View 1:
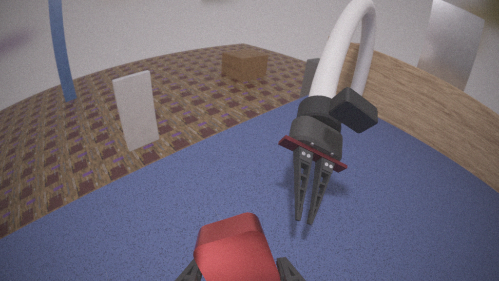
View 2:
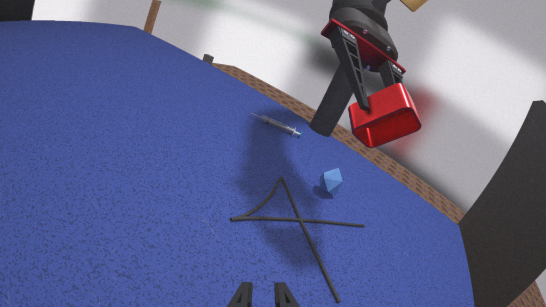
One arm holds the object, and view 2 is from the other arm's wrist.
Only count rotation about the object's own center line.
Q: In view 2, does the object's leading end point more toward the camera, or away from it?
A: Toward
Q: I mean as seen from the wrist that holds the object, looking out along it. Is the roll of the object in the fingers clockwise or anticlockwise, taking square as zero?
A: Anticlockwise
